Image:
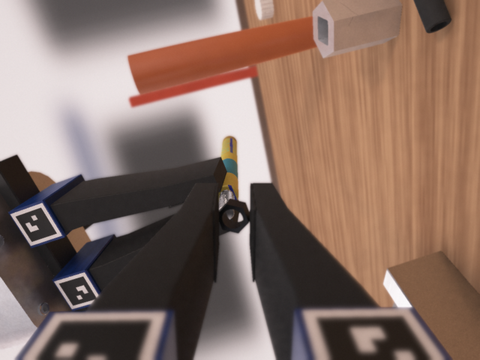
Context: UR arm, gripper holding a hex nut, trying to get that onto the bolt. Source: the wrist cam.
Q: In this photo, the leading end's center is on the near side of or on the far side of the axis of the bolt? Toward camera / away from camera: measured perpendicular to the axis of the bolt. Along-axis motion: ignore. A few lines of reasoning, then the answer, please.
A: Leading end at [235, 212], bolt at [226, 213]
Gap along the axis ≈ 3.3 mm
Pushed straight on, it lands at [235, 208]
Its miss has a component of 4.5 px to the near side
Scale that way ≈ 2.6 px/mm
Offset = 4.5 / 2.6 = 1.7 mm
Answer: Near side
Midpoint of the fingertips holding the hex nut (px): [234, 214]
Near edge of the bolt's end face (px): [226, 205]
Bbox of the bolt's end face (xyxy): [217, 205, 234, 220]
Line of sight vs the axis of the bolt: 25°
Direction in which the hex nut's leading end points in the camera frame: [0.19, -0.31, 0.93]
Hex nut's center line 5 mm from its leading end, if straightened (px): [235, 219]
